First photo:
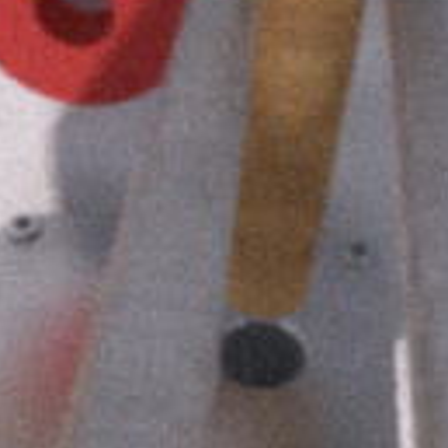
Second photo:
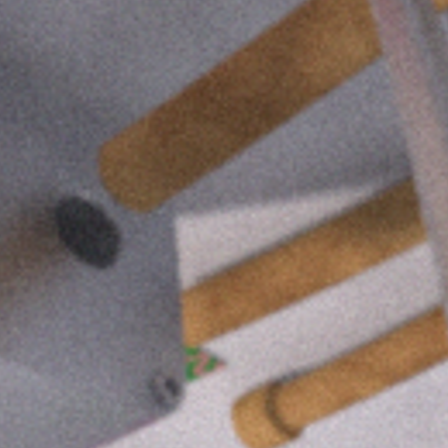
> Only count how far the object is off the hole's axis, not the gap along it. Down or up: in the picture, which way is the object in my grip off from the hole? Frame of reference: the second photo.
up

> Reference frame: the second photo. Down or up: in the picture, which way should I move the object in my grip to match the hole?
down

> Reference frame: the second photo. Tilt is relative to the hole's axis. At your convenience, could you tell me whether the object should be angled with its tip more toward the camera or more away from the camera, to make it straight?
Away

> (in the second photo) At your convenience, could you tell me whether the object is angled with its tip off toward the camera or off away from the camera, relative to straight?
Toward

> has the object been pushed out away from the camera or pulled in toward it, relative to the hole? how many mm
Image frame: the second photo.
pushed out away from the camera, 4.0 mm
